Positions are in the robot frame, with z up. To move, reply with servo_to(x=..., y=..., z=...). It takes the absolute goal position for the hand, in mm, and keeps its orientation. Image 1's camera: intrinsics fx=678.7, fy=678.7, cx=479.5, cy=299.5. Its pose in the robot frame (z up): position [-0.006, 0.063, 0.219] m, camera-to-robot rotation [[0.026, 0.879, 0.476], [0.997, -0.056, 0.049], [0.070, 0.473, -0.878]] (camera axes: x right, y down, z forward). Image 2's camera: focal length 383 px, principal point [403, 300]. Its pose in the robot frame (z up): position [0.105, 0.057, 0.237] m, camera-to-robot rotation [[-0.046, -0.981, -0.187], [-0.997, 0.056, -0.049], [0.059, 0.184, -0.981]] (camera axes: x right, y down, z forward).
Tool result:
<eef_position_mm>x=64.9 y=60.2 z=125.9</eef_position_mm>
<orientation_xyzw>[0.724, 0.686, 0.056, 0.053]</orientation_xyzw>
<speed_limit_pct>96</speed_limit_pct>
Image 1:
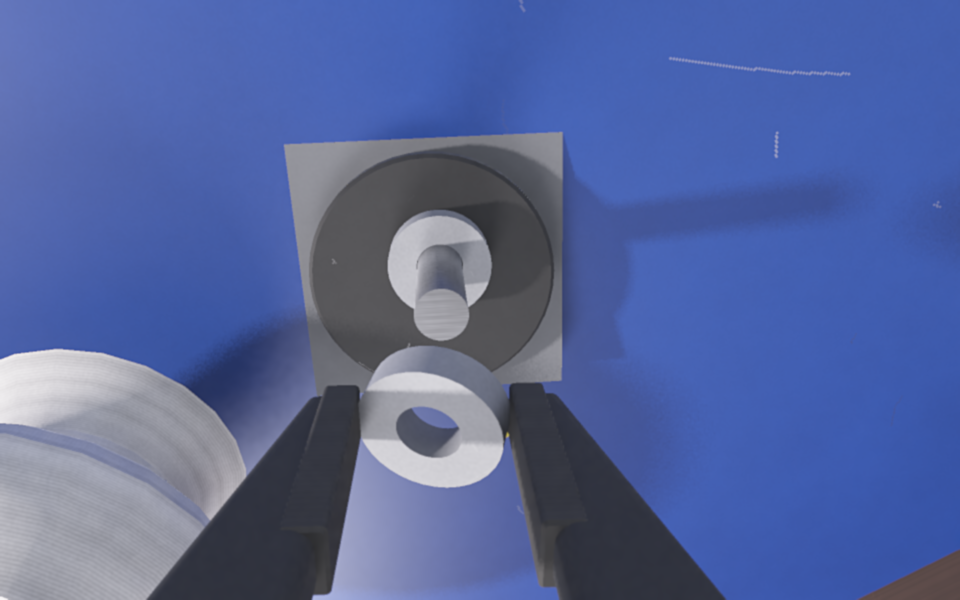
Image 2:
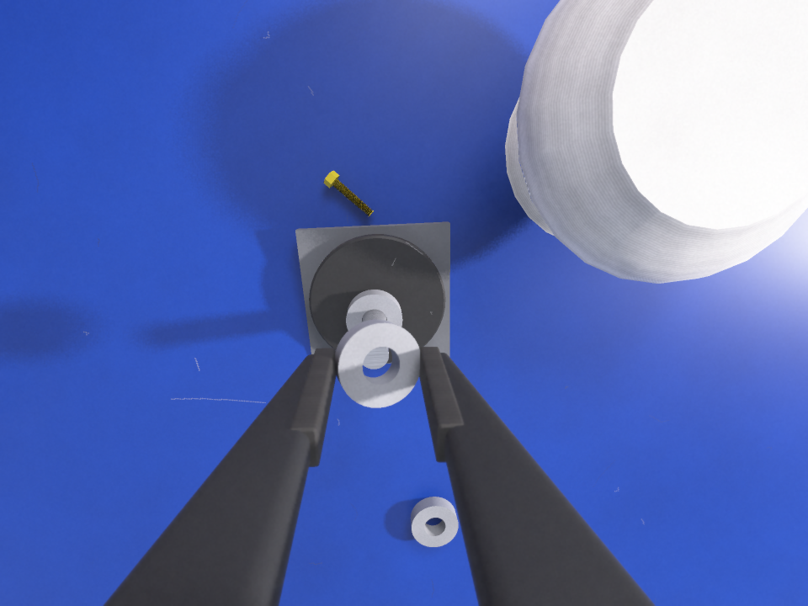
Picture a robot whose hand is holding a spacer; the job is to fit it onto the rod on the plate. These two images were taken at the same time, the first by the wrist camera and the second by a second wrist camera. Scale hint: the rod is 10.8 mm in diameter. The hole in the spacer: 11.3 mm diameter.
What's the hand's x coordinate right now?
64.9
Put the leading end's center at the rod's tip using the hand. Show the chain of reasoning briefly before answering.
Now at x=64.9 y=60.2 z=125.9
Move by x=-5.9 y=0.9 z=-20.7
x: 64.9 - 5.9 = 59.0
y: 60.2 + 0.9 = 61.1
z: 125.9 - 20.7 = 105.2
=> servo_to(x=59.0, y=61.1, z=105.2)
